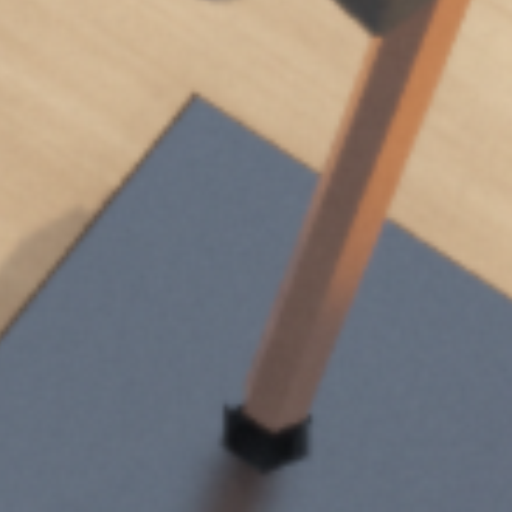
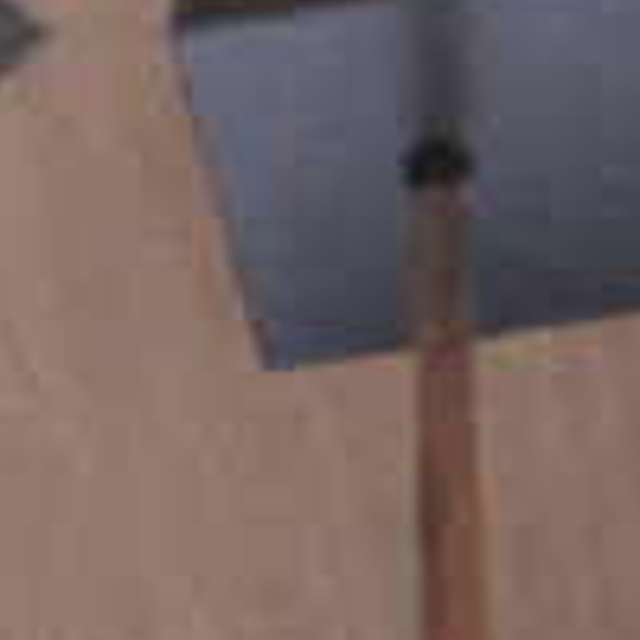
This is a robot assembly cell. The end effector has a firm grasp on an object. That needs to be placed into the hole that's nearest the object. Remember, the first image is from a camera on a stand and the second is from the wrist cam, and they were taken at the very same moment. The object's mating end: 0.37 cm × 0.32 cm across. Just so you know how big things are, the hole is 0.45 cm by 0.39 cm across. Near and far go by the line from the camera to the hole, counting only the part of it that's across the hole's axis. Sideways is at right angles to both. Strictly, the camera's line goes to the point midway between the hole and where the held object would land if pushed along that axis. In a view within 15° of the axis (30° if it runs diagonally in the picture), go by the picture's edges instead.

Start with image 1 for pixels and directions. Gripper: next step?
It's lined up and straight, so push it straight in.
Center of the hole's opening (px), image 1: x=266, y=429
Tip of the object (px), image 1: x=274, y=401
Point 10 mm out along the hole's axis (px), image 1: x=298, y=345
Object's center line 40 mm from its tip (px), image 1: x=419, y=21
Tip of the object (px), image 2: x=439, y=204
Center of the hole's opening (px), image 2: x=438, y=169
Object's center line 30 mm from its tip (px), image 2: x=452, y=579
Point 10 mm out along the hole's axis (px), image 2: x=441, y=273
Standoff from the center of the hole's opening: 3 mm
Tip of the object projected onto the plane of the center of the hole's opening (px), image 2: x=438, y=171
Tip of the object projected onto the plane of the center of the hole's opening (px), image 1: x=264, y=428
